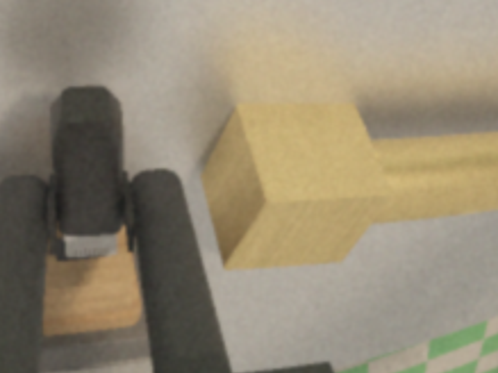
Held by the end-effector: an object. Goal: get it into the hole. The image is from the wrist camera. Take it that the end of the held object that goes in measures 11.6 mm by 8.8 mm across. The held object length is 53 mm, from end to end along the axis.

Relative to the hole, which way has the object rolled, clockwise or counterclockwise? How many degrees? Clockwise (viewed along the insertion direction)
clockwise, 5 degrees
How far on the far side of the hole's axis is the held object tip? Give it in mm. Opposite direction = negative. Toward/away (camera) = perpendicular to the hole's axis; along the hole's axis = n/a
-1.7
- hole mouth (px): (80,247)
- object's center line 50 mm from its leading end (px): (86,113)
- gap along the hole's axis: 3.6 mm
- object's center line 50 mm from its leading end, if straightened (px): (86,114)
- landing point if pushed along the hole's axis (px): (91,252)
